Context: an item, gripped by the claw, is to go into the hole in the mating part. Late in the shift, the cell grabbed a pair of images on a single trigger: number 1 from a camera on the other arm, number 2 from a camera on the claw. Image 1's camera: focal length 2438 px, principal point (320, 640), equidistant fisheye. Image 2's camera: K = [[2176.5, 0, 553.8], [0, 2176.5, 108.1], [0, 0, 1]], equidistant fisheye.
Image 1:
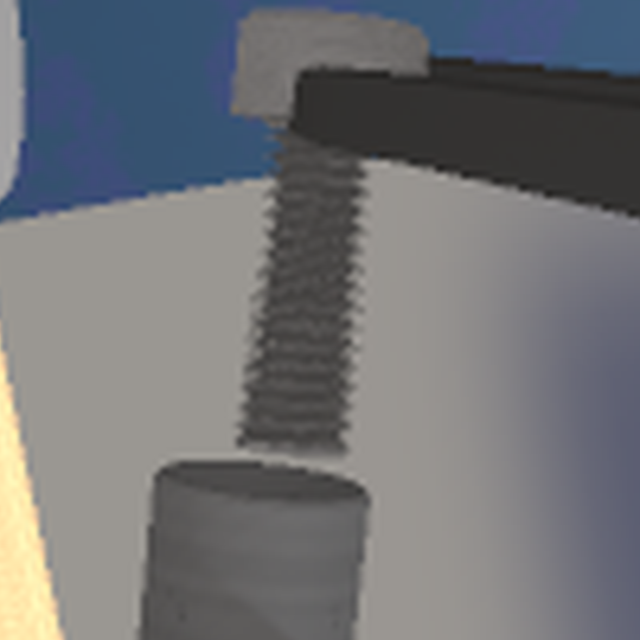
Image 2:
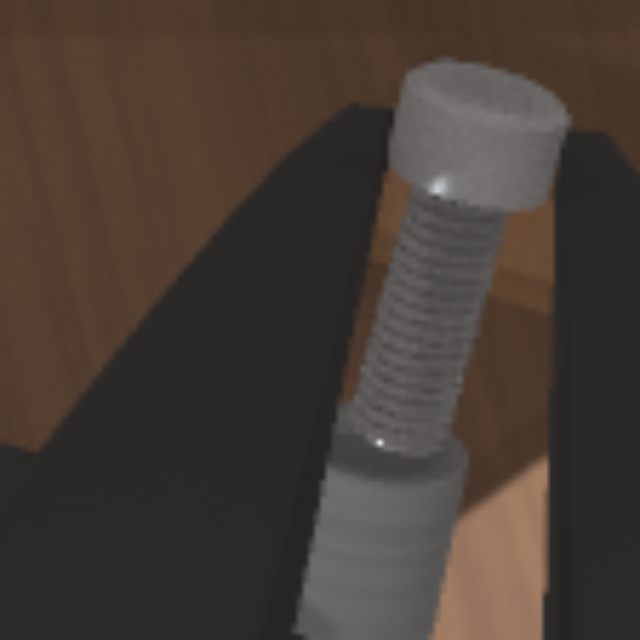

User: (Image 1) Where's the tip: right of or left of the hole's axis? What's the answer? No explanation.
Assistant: right

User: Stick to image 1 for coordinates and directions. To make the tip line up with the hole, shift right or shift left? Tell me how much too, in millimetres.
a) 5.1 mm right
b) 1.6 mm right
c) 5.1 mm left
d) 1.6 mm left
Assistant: d

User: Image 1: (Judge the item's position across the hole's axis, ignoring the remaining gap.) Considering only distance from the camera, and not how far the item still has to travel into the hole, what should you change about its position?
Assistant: Move it closer to the camera

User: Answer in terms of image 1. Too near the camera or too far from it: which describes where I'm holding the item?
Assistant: Too far from it.

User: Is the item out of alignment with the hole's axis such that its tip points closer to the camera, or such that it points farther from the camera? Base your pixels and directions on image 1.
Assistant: closer

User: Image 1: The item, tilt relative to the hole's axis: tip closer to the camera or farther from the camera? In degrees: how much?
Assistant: 4° closer
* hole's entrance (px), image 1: (262, 479)
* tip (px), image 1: (290, 450)
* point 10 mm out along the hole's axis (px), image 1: (278, 330)
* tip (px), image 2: (397, 431)
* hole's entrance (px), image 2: (379, 440)
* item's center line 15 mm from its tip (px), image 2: (444, 257)
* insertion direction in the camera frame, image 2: [-0.19, 0.94, 0.29]
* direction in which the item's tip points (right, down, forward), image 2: [-0.26, 0.92, 0.28]
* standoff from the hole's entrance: 1.9 mm
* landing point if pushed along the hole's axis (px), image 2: (393, 453)
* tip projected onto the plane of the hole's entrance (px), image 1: (287, 479)
